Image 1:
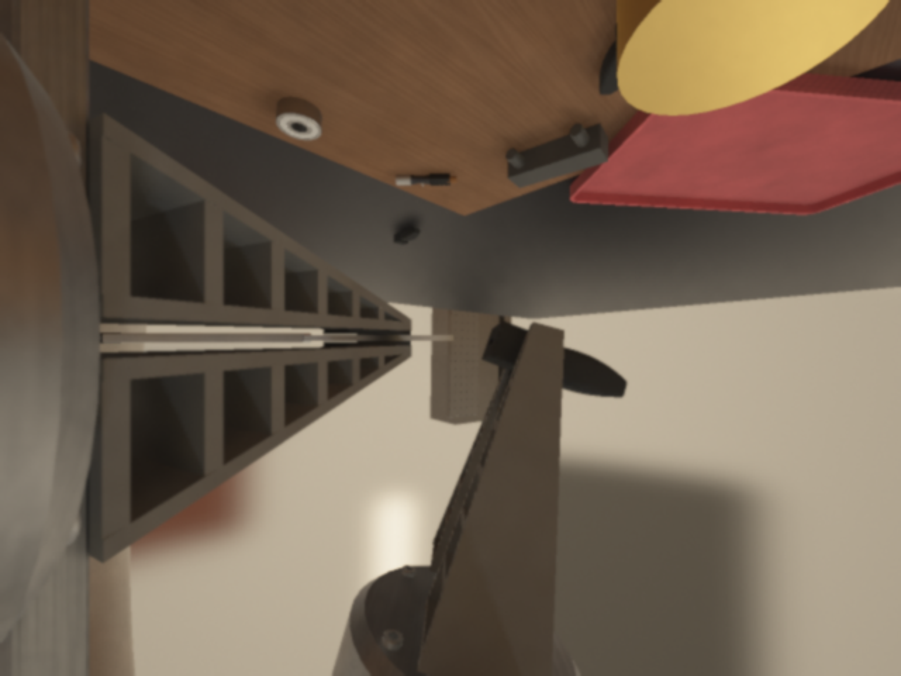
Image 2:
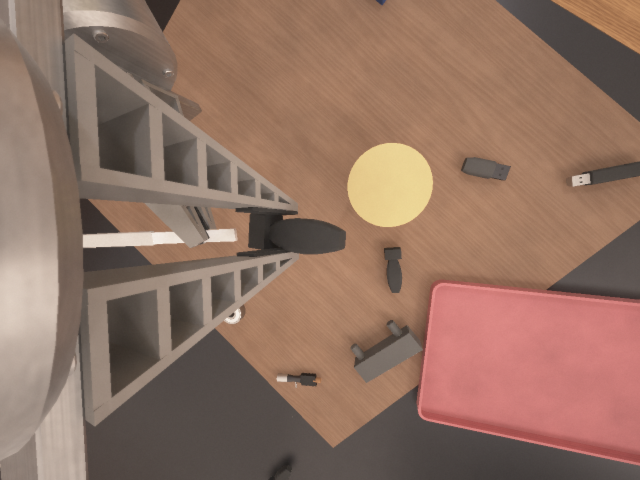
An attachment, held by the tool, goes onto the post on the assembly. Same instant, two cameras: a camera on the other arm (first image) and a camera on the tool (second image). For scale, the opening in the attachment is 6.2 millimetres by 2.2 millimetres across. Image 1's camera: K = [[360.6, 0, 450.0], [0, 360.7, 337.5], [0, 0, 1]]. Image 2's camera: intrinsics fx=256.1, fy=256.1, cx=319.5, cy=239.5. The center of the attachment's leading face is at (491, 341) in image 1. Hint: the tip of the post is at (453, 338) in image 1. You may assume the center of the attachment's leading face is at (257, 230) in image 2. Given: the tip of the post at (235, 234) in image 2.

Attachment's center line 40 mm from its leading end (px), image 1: (607, 384)
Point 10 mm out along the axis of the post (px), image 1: (484, 338)
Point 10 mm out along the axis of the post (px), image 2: (255, 234)
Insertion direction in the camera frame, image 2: [-0.98, 0.03, 0.21]
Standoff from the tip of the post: 12.1 mm
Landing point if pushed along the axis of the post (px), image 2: (234, 231)
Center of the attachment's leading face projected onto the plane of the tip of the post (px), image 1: (453, 341)

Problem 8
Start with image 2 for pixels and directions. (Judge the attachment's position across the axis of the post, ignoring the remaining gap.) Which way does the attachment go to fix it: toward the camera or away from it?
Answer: Away from the camera, 1.2 mm.

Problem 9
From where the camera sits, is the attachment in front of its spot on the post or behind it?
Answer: in front

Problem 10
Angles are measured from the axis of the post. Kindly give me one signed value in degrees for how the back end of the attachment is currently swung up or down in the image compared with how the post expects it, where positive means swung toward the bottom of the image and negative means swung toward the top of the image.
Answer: +7°

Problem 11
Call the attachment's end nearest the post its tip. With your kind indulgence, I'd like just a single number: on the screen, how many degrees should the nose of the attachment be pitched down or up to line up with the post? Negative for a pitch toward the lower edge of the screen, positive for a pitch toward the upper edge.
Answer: -7°

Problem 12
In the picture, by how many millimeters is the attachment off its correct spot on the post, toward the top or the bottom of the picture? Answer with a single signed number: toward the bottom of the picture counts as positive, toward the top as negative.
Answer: -1.6 mm

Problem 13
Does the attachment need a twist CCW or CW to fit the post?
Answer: It needs a 9° twist CCW.

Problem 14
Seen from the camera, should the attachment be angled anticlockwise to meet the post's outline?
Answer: Yes

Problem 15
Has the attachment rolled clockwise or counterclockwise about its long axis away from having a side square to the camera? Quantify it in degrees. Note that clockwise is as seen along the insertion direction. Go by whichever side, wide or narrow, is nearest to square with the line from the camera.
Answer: Counterclockwise, 5 degrees

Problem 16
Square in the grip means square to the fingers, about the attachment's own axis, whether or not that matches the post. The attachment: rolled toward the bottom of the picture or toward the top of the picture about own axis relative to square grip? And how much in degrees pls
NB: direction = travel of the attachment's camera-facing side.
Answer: Up, 1 degree

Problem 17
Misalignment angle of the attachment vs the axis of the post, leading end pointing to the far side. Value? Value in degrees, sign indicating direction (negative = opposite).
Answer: 20

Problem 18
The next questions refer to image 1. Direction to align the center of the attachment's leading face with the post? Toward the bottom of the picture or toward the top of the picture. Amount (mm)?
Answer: Up, 1.0 mm

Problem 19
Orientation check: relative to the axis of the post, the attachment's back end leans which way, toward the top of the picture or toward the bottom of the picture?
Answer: Down

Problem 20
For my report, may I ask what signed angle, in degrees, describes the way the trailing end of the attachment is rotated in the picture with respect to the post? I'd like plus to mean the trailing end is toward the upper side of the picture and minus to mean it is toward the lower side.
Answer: -20°
